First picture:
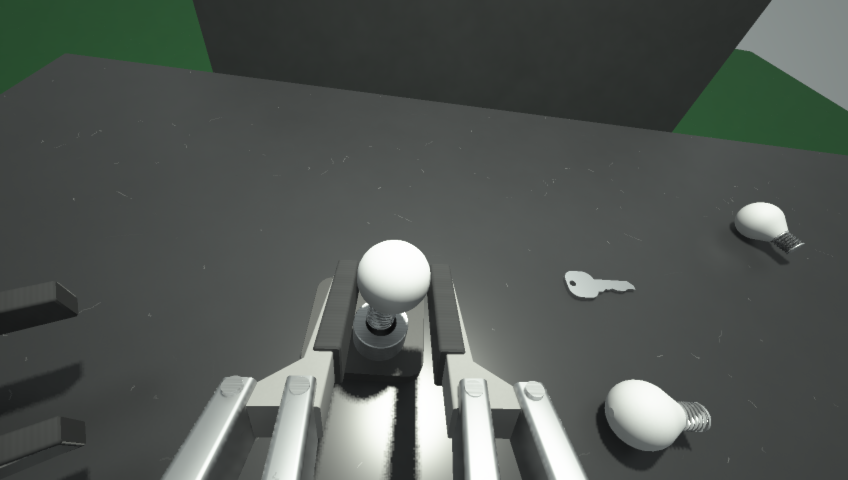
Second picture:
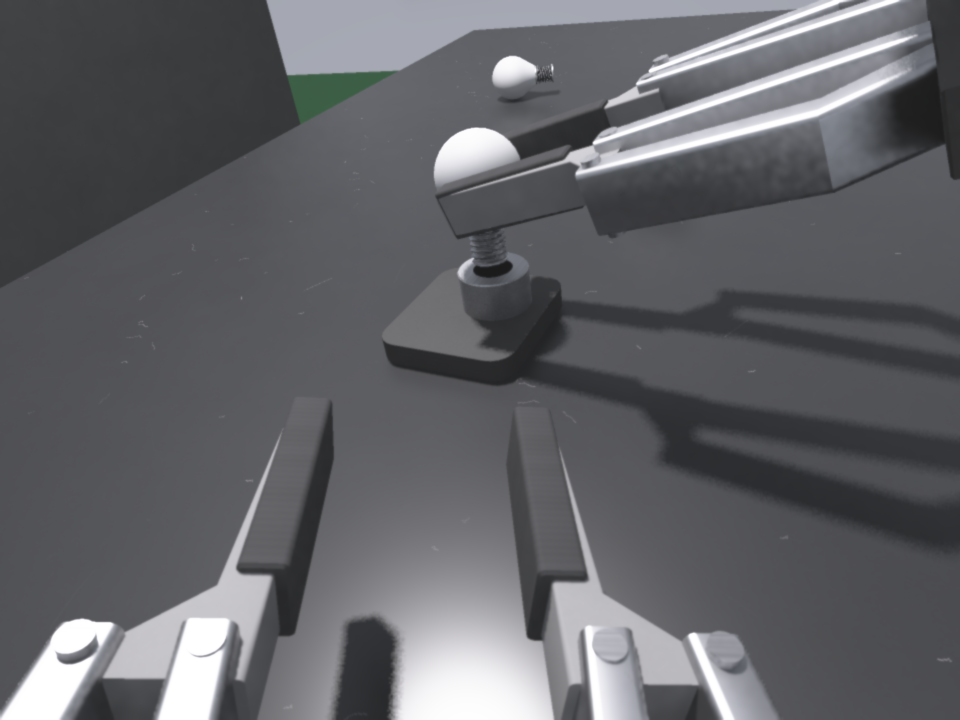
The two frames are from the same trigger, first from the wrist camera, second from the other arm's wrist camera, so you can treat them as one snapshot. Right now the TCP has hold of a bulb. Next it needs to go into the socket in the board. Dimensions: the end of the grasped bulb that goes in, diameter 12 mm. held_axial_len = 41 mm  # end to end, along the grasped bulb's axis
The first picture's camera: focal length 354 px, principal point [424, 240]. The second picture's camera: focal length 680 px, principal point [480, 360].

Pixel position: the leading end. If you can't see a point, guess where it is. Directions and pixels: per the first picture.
[379, 318]

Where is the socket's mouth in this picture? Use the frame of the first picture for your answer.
[381, 321]

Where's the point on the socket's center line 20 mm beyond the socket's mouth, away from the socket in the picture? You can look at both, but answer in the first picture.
[384, 296]

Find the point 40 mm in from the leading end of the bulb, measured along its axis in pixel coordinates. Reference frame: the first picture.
[401, 254]

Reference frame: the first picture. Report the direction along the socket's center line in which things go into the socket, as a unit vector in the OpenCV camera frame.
[-0.15, 0.66, 0.74]

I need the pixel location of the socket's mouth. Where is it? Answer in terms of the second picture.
[492, 267]

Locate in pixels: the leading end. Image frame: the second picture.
[490, 260]

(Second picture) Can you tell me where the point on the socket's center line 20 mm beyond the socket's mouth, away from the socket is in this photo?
[485, 210]

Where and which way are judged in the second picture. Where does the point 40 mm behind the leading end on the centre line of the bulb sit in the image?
[472, 133]

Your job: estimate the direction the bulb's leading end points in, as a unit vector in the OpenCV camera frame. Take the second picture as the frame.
[0.14, 0.89, 0.44]

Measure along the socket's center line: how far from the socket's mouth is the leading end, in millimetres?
3.2 mm

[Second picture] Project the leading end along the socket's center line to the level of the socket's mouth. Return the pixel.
[491, 269]

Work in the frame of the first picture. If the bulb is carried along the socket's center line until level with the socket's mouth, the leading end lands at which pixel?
[379, 321]

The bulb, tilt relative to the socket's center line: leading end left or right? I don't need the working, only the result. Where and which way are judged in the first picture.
Left

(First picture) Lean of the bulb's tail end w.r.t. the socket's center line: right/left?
Right

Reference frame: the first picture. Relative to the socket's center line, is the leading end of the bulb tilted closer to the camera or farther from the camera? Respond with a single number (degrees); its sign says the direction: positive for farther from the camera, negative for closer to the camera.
-5

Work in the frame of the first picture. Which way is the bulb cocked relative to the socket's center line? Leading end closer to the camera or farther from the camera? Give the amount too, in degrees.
Closer, 5°
